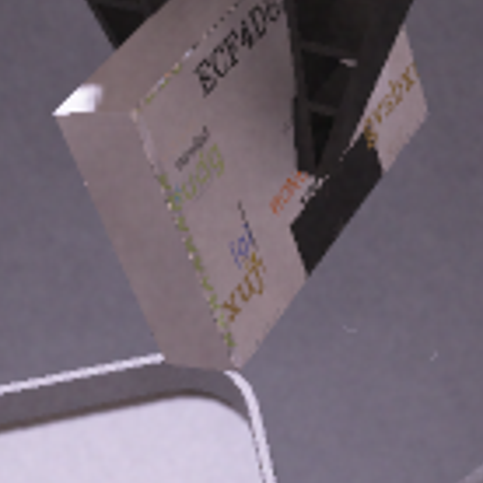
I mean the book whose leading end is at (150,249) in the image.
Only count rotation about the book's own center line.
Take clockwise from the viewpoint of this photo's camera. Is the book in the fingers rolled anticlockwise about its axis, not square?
yes

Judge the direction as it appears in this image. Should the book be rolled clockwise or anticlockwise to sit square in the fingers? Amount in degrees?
15 deg clockwise

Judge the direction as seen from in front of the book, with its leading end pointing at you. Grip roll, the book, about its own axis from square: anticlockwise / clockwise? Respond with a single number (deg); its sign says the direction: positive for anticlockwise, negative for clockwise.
+15

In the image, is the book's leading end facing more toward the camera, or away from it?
toward
